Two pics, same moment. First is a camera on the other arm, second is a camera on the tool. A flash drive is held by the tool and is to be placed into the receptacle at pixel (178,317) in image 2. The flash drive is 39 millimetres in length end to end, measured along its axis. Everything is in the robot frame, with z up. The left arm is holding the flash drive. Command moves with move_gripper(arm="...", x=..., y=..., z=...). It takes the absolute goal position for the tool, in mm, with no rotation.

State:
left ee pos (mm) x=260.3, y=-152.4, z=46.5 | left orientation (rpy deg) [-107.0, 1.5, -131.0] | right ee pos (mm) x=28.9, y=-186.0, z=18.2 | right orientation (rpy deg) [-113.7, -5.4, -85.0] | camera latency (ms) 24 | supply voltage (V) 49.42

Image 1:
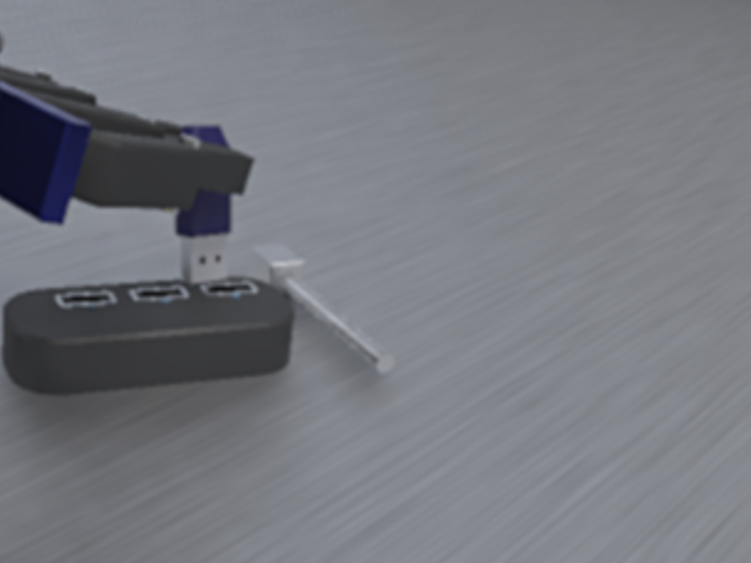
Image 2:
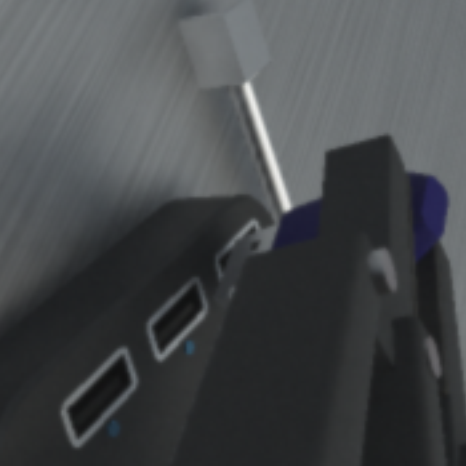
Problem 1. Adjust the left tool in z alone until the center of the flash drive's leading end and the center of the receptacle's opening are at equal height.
move_gripper(arm="left", x=260.3, y=-152.4, z=43.8)
